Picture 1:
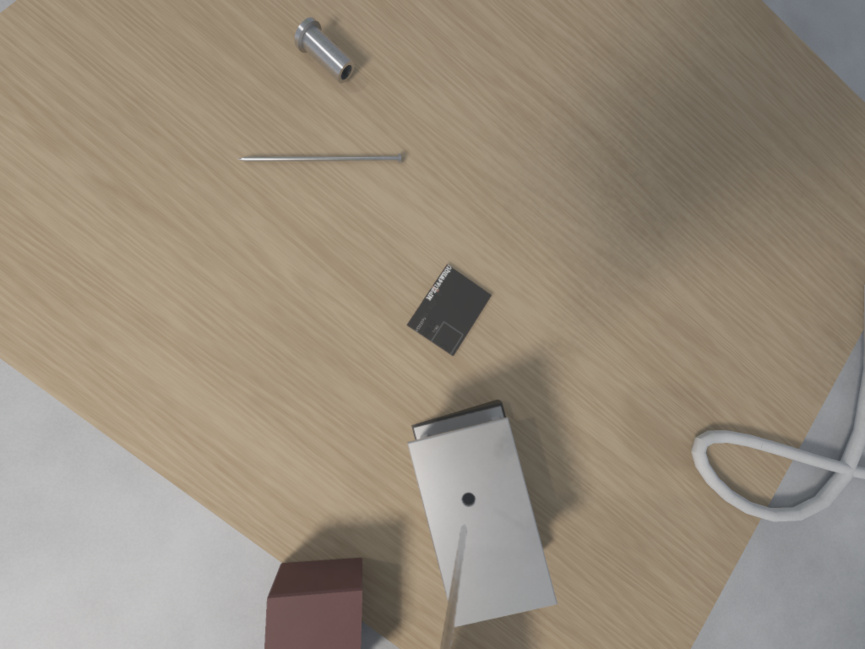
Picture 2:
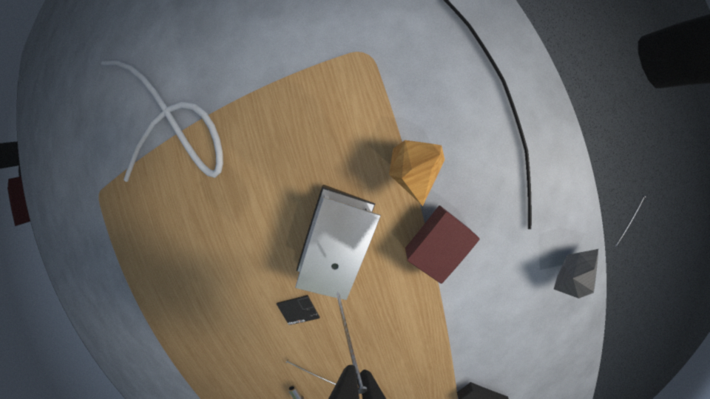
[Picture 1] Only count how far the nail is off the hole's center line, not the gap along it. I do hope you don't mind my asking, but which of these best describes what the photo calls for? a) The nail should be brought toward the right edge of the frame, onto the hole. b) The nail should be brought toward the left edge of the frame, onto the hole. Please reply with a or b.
a
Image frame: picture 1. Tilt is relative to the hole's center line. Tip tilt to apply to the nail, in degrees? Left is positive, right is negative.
+5°
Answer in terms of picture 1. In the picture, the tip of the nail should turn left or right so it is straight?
left
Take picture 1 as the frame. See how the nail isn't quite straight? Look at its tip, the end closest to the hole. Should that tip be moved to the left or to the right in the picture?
Left
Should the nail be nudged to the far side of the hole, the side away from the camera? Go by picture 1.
Yes
